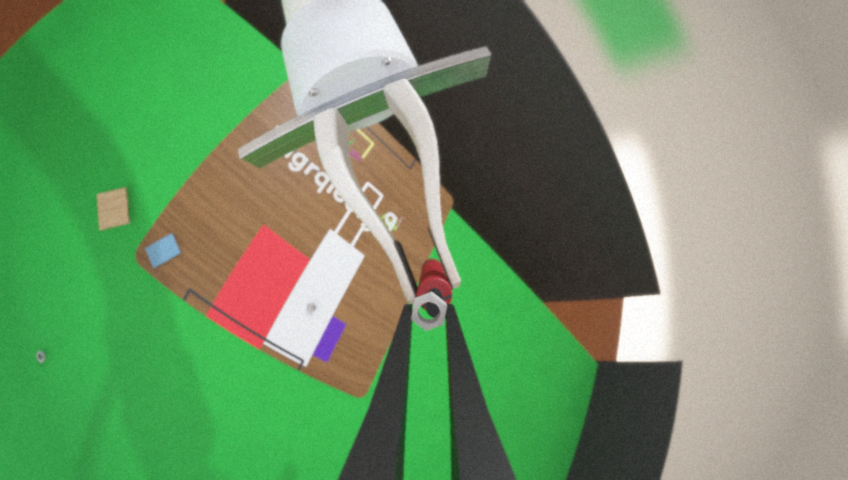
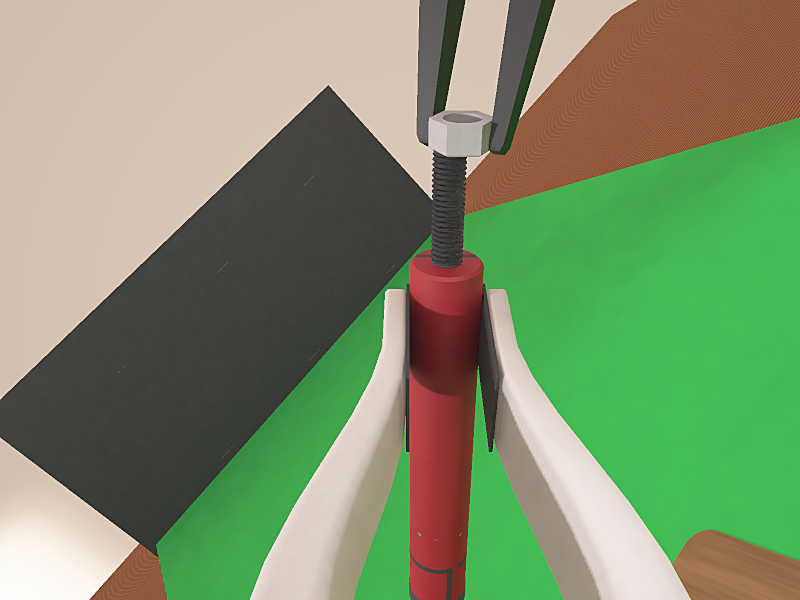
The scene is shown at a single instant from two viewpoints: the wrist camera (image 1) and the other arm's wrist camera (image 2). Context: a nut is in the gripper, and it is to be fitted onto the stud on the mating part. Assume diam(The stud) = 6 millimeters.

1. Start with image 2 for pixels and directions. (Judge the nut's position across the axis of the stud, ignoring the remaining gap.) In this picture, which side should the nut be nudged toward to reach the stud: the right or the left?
It should be nudged toward the left.

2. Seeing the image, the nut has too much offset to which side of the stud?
The right

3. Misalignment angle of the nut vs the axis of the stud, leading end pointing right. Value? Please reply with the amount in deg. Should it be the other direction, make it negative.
0

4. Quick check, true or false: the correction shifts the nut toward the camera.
False
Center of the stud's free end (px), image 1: (435, 309)
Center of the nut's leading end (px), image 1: (429, 308)
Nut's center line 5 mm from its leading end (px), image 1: (428, 312)
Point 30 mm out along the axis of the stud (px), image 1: (438, 342)
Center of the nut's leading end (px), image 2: (461, 148)
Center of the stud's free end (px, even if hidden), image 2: (450, 147)
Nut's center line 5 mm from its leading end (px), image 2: (462, 118)
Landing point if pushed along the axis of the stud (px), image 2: (461, 149)
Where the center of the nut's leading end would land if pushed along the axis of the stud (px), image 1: (429, 308)
